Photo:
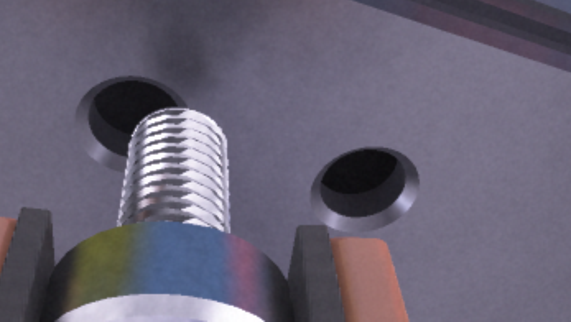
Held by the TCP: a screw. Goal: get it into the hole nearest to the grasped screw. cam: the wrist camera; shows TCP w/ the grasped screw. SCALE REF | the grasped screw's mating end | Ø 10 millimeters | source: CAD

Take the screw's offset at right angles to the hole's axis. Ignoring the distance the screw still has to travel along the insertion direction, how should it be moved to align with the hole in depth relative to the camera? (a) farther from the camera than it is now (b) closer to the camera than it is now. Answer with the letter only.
a
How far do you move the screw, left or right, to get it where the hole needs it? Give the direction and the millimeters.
5.0 mm left
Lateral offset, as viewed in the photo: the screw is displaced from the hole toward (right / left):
Right
